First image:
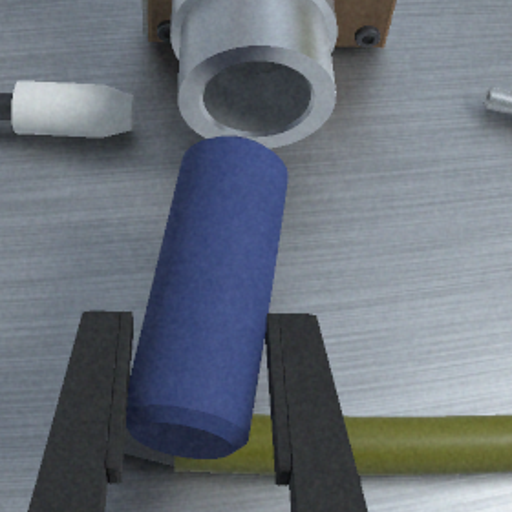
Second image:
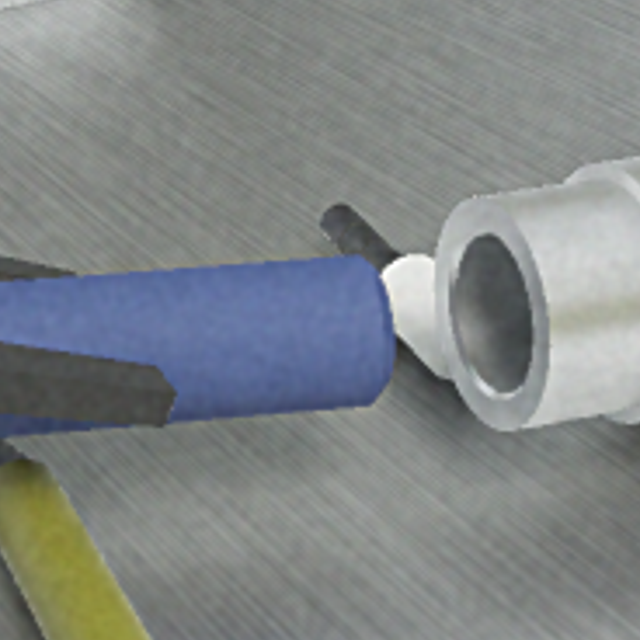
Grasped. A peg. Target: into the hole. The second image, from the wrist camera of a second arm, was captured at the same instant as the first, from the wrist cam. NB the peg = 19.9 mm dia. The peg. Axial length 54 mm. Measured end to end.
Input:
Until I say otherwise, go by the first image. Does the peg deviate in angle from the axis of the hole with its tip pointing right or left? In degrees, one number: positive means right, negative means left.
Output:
+9.5
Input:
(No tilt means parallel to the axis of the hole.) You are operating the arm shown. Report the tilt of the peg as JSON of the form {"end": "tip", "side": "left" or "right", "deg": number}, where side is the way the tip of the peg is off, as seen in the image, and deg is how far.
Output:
{"end": "tip", "side": "right", "deg": 9.5}
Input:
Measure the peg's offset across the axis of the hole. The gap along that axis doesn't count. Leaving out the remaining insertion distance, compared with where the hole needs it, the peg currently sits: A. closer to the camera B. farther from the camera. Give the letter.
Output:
B
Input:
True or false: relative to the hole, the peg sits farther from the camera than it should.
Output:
True
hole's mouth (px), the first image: [257, 101]
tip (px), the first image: [236, 163]
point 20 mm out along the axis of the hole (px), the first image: [260, 184]
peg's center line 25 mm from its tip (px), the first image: [214, 278]
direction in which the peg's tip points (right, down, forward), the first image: [0.17, -0.77, 0.62]
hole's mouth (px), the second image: [489, 314]
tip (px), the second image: [376, 329]
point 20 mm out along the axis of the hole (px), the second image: [348, 338]
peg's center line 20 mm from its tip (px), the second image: [226, 341]
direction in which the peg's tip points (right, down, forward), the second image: [0.99, -0.09, 0.12]
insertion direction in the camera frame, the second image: [0.95, -0.17, 0.26]
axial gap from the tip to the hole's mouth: 14 mm
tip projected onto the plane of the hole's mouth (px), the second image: [472, 313]
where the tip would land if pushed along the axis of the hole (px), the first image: [235, 106]
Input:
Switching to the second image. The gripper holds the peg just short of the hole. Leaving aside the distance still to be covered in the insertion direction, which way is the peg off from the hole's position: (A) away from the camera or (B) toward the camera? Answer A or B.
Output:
A
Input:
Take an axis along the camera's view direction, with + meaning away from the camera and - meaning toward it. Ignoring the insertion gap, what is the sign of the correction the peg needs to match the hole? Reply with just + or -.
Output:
-
